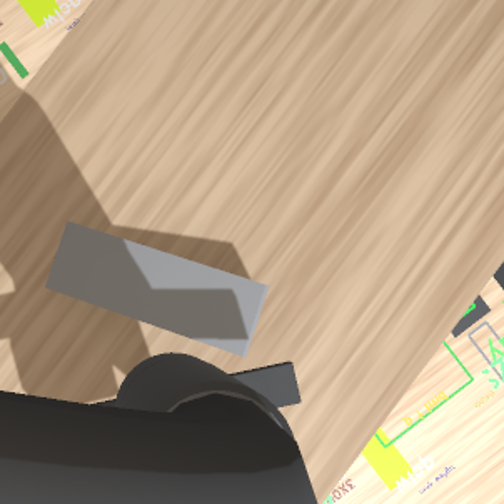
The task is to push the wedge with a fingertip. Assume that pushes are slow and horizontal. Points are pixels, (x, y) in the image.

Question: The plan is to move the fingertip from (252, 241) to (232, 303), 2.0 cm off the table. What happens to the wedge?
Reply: It slides, and turns clockwise by about 15° (seen from above).
